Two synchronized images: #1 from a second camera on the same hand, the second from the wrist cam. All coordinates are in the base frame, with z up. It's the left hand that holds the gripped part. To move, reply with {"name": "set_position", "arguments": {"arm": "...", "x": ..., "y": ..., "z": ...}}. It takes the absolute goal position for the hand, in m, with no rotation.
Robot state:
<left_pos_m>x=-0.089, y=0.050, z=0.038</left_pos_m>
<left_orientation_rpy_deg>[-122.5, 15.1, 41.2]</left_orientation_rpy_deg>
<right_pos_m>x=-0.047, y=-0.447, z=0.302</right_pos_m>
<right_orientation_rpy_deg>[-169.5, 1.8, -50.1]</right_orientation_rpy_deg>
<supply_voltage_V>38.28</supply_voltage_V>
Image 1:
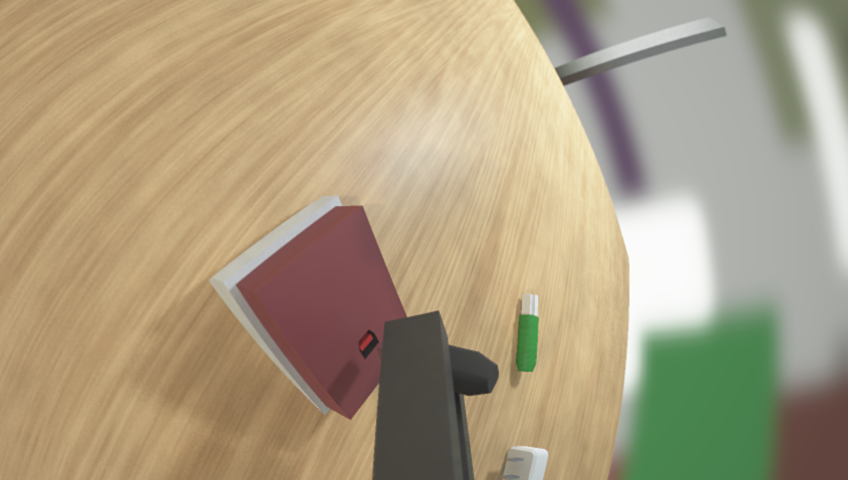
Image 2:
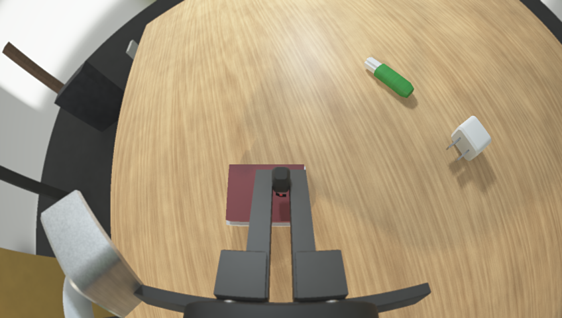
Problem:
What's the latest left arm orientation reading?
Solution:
[-122.5, 15.1, 41.2]
